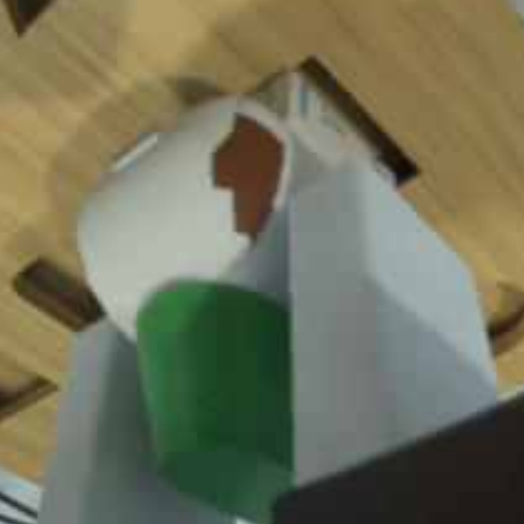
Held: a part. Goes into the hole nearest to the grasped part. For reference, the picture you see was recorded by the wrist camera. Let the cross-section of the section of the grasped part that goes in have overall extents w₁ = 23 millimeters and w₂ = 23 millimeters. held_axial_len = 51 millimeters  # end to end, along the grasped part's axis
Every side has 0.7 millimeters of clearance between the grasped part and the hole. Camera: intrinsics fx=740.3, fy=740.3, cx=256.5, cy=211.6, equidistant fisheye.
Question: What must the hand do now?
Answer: Tilt the part's tail end 2° right, pivoting on its tip. Move the part 2.5 mm right and 1.2 mm away from the camera. Then slide it straight in.
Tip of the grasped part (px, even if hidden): (281, 160)
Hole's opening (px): (299, 163)
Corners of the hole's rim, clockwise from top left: (180, 156), (311, 61), (415, 172), (289, 248)
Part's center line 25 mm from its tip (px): (272, 294)
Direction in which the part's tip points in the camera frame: [0.07, -0.69, 0.72]
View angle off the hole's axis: 39°
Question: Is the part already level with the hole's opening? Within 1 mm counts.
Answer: Yes
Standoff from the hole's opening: 0.7 mm
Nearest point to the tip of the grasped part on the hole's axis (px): (299, 167)
